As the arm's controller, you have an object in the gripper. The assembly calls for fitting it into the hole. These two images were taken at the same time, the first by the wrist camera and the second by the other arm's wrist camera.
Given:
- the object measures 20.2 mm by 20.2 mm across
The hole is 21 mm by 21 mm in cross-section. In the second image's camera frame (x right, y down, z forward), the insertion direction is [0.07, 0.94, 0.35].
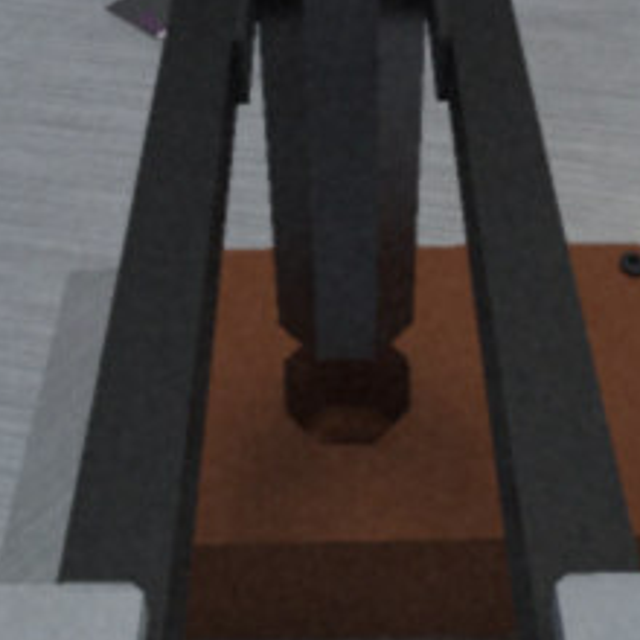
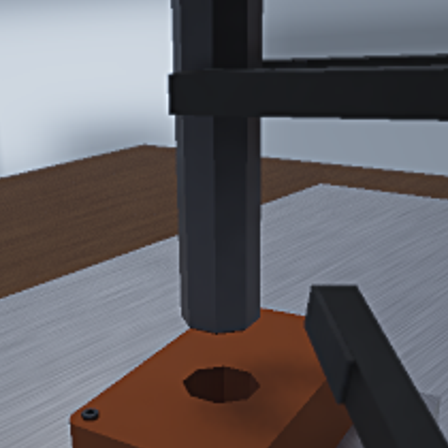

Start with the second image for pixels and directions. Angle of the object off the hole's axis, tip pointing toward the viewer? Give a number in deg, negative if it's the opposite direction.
0

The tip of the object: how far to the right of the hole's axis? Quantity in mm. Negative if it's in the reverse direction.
-0.1

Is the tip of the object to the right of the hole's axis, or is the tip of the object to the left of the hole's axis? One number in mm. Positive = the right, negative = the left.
-0.1
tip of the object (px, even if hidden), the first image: (345, 303)
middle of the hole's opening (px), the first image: (346, 383)
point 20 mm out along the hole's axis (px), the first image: (345, 305)
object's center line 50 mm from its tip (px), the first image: (342, 54)
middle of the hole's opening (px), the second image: (220, 383)
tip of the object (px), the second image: (219, 319)
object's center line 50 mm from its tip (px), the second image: (217, 141)
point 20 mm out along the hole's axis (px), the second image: (220, 321)
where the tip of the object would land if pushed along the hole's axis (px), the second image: (220, 383)
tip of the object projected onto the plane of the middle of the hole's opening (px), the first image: (346, 382)
